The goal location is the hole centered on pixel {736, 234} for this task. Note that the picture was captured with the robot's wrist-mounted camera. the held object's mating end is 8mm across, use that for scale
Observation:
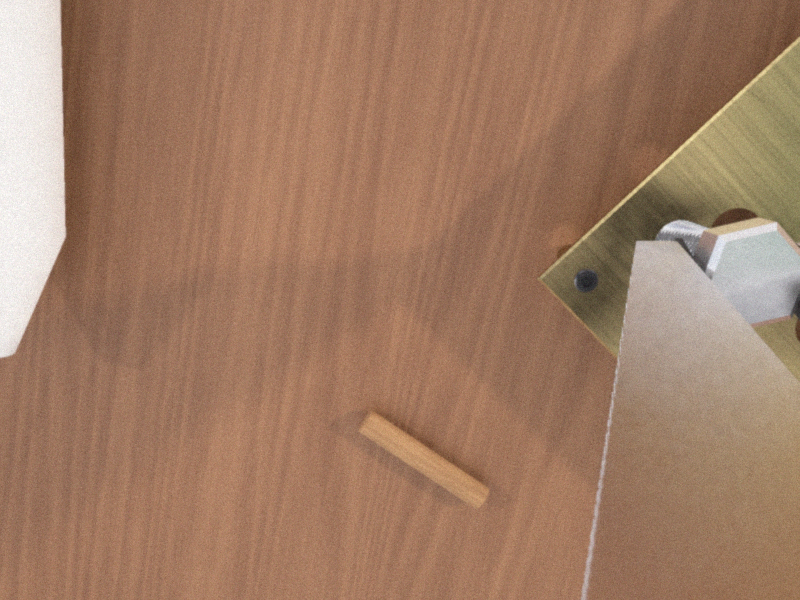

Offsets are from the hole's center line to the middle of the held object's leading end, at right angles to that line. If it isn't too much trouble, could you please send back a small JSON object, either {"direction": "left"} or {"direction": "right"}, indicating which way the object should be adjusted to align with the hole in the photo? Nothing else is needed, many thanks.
{"direction": "right"}

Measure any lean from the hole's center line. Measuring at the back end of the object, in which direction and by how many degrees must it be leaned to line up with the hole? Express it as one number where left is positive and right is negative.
+2.3°

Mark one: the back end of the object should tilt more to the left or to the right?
left

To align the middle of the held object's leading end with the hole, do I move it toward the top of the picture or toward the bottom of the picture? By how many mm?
Up, 1 mm

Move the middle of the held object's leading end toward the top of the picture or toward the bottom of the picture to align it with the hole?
Up

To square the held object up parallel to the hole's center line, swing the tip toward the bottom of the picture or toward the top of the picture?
Up

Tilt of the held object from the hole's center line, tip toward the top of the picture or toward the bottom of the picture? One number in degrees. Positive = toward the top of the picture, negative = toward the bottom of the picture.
-3.5
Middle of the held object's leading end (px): (678, 244)
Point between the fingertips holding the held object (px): (727, 261)
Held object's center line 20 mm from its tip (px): (724, 264)
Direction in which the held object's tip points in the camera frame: [0.00, -0.20, 0.98]
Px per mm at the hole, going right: 6.4
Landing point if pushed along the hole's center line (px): (675, 243)
